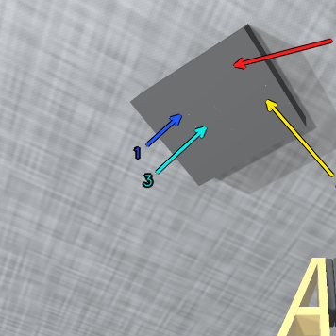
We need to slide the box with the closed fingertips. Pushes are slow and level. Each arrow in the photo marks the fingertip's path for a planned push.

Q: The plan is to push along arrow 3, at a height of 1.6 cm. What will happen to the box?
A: It slides along with almost no turn.
